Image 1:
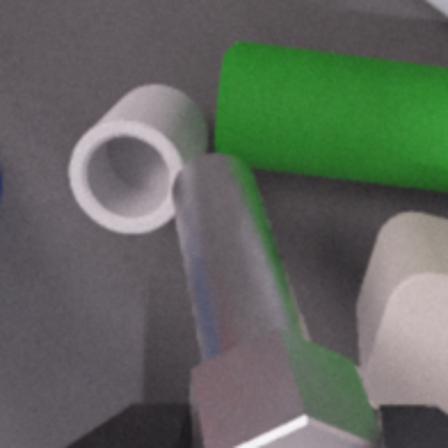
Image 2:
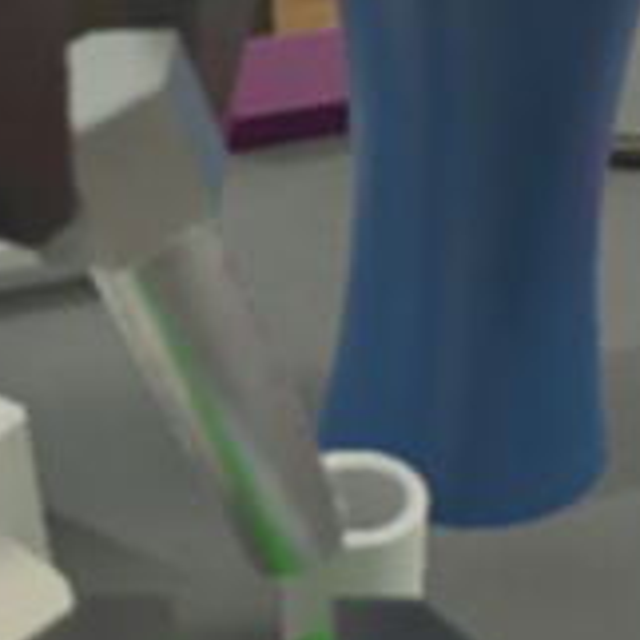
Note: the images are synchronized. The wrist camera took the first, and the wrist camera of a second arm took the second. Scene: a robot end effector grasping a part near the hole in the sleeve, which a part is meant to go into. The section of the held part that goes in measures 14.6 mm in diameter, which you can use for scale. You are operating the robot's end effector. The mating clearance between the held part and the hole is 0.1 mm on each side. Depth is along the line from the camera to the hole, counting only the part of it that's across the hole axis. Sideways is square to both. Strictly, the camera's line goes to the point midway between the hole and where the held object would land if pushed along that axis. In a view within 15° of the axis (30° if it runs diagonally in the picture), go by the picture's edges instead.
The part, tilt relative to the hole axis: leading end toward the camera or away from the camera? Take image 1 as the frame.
Toward
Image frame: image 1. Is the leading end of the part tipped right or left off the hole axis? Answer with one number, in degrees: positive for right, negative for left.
-18
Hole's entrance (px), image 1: (127, 179)
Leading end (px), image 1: (214, 192)
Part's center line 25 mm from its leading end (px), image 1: (236, 274)
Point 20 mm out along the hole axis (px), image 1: (101, 215)
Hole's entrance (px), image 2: (353, 495)
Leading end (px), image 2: (294, 533)
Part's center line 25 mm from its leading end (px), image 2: (227, 395)
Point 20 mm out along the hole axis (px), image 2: (354, 376)
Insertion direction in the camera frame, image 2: [0.02, 0.78, 0.62]
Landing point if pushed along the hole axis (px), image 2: (295, 561)
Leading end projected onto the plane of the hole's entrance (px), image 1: (217, 184)
